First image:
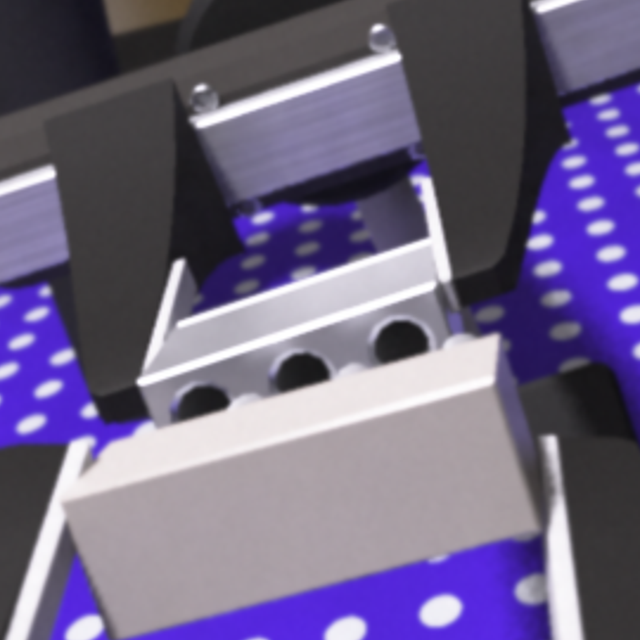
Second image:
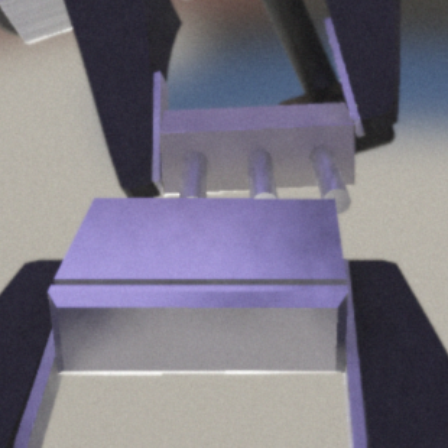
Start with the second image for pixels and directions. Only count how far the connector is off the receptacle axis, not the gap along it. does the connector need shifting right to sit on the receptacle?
no

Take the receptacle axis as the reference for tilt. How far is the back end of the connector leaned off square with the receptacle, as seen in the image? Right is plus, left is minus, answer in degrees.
-4°

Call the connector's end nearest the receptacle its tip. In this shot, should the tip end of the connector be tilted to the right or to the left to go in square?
It should be tilted to the left.

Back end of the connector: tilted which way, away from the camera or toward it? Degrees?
Away from the camera, 4°

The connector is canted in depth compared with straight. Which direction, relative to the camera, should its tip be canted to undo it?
Away from the camera

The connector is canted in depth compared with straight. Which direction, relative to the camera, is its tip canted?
Toward the camera
